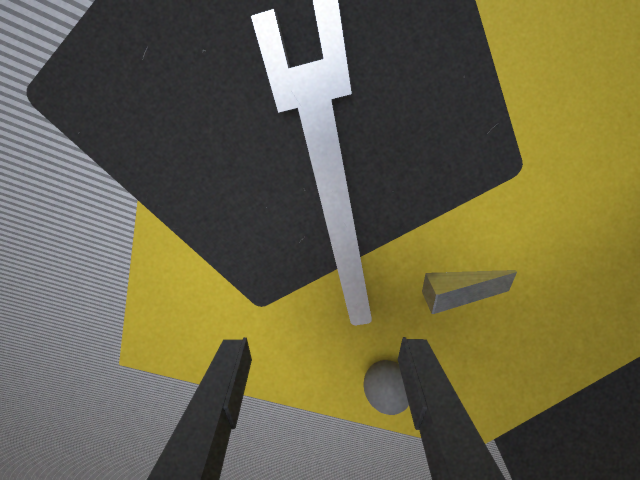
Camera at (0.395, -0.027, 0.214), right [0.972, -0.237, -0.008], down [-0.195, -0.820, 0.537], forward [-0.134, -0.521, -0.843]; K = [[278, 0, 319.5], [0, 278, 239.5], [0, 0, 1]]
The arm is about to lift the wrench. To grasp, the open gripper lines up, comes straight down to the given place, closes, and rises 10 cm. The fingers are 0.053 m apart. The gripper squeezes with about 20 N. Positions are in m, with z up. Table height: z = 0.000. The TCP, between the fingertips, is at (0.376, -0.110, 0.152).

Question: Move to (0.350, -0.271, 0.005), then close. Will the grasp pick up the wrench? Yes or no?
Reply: No

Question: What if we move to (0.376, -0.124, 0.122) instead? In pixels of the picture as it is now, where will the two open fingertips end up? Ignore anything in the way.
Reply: (274, 311) and (387, 311)
